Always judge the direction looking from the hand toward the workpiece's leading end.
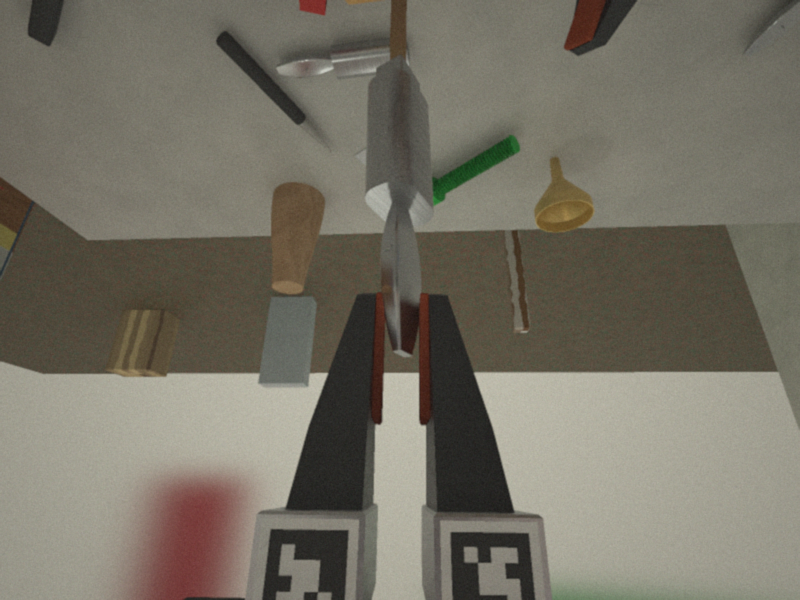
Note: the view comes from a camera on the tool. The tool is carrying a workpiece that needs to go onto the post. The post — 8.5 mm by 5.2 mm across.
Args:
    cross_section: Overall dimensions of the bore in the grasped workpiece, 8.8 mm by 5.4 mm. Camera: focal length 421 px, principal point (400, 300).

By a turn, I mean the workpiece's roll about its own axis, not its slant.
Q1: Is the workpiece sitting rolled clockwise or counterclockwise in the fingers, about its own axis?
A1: counterclockwise
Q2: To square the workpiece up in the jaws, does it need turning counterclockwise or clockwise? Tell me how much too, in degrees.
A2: 30° clockwise
